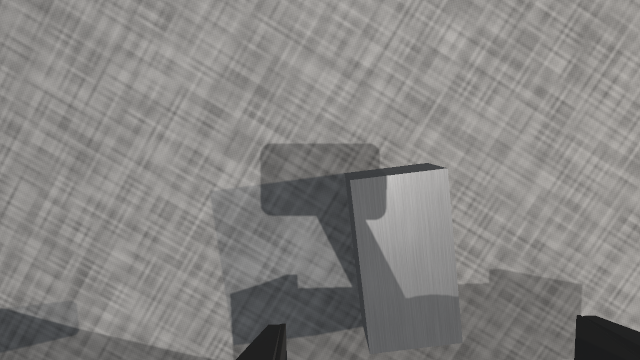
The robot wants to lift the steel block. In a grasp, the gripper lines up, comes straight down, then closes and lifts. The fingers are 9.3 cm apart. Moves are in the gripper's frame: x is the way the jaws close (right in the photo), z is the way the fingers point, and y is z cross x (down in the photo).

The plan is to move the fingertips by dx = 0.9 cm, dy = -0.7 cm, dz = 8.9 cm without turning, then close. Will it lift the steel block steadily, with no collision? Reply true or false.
true
